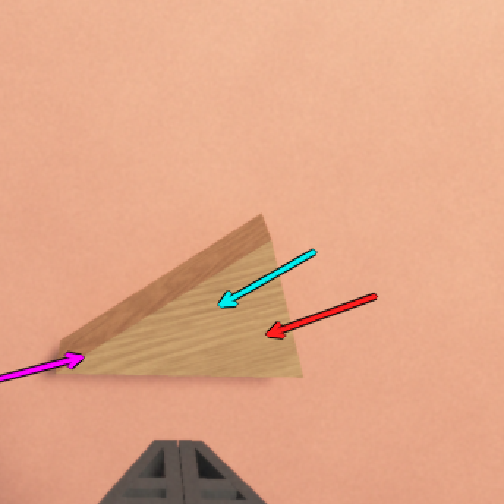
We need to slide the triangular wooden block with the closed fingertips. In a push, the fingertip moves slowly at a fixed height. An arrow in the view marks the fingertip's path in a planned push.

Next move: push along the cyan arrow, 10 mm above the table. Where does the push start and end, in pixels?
From (313, 252) to (221, 304)

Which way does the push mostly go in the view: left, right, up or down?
left

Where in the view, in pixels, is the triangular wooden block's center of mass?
(205, 317)

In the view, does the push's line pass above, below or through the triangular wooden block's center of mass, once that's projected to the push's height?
Through it

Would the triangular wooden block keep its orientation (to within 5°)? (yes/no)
yes
